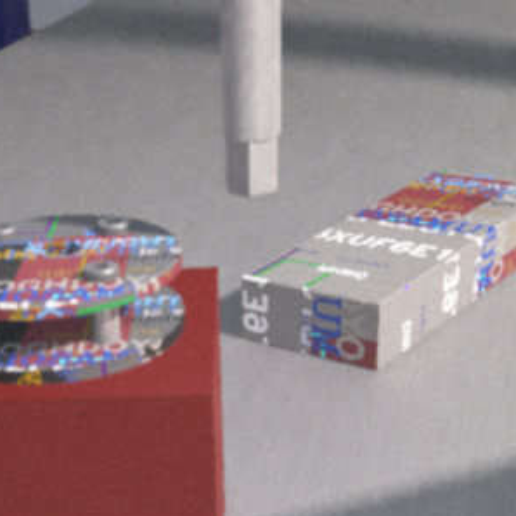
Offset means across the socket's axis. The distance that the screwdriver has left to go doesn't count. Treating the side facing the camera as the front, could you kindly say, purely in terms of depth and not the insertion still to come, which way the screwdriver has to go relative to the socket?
Toward the back
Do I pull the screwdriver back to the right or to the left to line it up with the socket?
left
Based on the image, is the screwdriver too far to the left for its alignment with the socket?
No
